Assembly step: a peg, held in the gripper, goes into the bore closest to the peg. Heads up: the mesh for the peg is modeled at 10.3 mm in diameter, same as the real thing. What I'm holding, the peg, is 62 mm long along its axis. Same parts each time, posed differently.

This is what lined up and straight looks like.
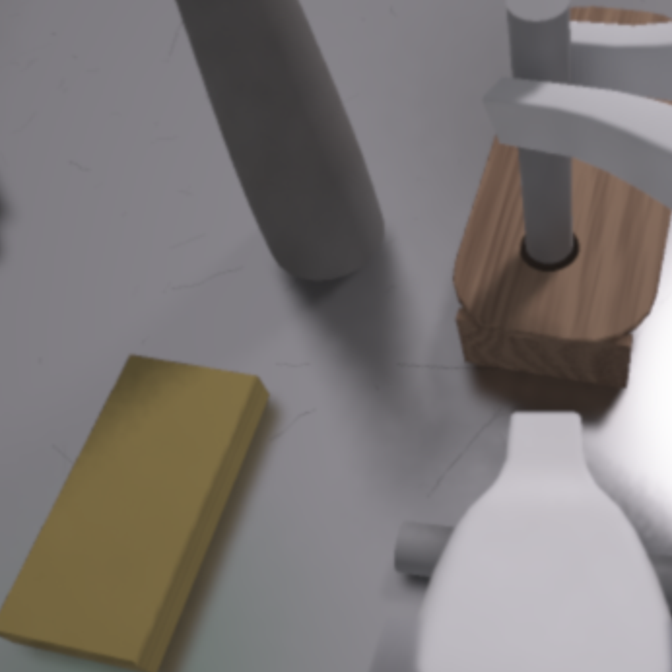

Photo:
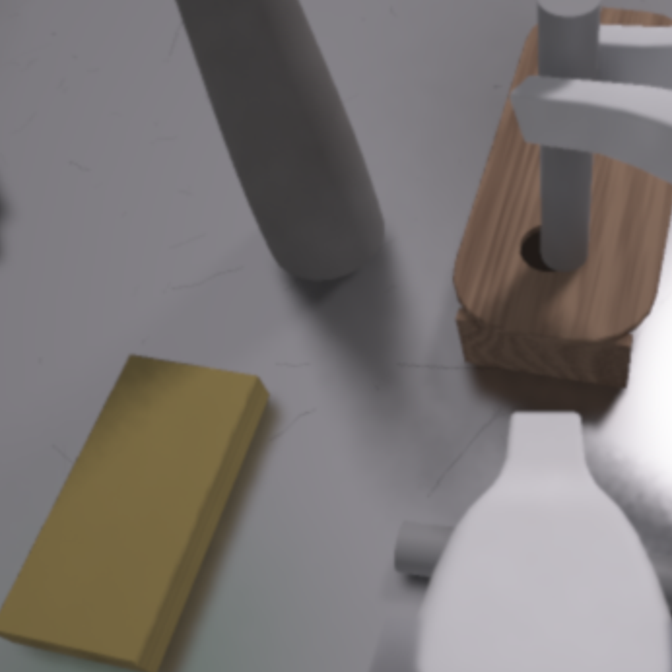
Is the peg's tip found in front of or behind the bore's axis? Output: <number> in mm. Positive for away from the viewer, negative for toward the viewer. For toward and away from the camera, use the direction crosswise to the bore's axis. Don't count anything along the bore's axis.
-2.3

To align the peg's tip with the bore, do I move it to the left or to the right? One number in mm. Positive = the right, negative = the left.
-3.3
